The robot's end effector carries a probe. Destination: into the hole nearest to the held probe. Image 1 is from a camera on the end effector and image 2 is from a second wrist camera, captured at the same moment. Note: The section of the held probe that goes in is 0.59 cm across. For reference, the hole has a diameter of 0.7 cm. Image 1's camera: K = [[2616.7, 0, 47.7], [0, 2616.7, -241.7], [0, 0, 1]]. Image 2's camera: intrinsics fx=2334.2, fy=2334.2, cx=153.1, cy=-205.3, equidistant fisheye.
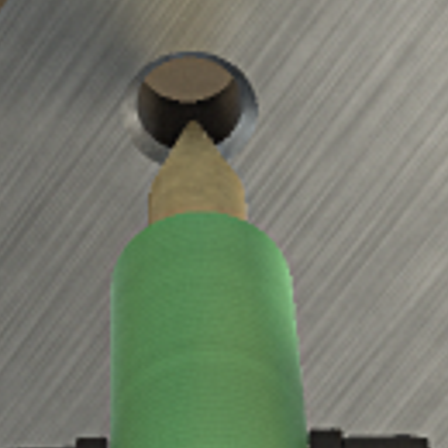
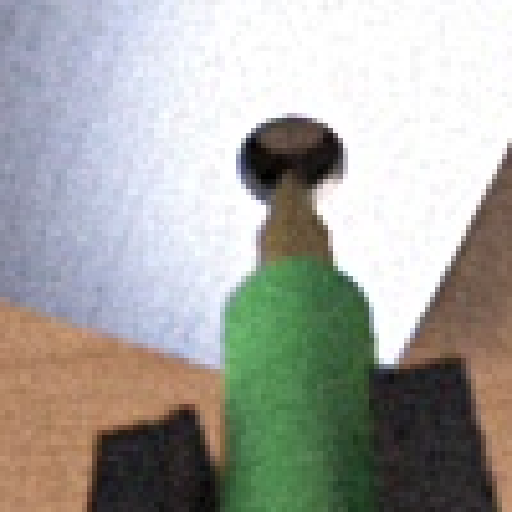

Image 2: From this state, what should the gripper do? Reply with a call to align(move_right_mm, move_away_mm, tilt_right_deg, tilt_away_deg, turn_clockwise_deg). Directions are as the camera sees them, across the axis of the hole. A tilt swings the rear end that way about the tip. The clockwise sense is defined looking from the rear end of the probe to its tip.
align(0.2, 0.0, 0, 0, 0)
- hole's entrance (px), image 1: (190, 111)
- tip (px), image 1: (193, 127)
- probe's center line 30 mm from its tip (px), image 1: (206, 403)
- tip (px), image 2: (290, 176)
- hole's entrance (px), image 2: (292, 162)
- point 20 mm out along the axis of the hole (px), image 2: (300, 312)
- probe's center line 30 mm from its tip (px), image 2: (302, 419)
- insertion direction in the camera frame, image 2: [0.02, -0.36, 0.93]
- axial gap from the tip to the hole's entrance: 2.0 mm
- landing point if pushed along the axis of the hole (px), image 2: (290, 162)
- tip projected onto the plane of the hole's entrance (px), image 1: (192, 111)
